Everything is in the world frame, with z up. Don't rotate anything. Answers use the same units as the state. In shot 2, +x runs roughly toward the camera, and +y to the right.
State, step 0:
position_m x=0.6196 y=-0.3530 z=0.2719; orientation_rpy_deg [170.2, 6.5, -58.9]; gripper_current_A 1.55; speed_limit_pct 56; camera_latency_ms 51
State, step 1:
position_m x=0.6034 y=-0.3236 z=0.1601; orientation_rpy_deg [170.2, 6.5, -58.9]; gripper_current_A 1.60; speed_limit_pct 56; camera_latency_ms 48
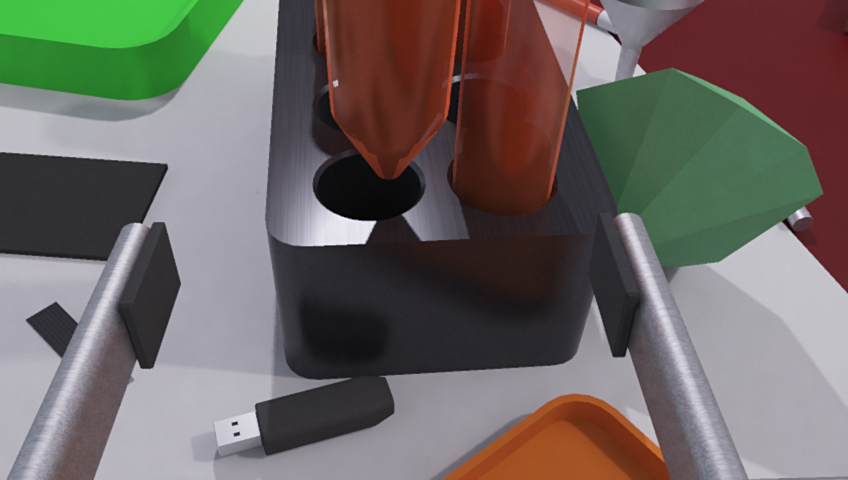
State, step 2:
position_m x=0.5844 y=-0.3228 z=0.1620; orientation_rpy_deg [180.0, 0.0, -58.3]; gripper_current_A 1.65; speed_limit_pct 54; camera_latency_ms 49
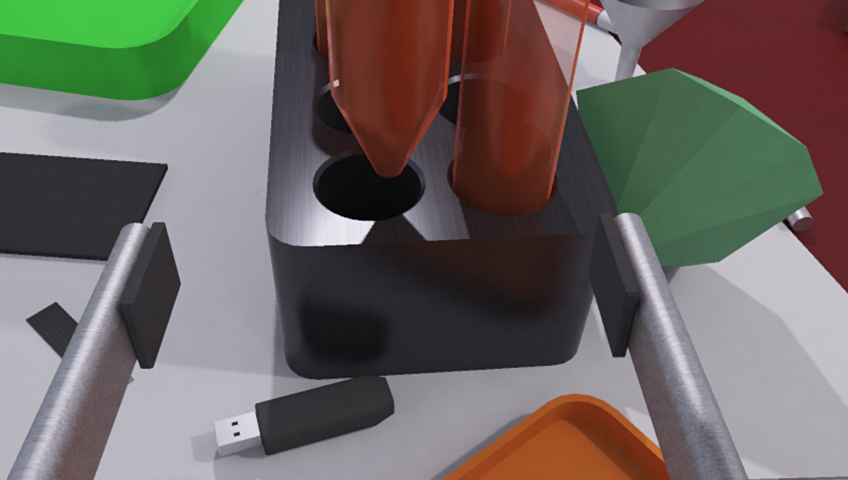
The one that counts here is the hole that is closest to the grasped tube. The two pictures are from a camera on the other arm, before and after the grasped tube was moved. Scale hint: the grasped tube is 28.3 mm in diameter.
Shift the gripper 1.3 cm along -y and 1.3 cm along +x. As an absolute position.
x=0.5974 y=-0.3358 z=0.1620

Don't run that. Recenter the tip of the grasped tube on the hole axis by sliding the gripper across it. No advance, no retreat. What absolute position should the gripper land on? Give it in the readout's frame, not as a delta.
x=0.5783 y=-0.3277 z=0.1620

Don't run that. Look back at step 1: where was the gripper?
x=0.6034 y=-0.3236 z=0.1601
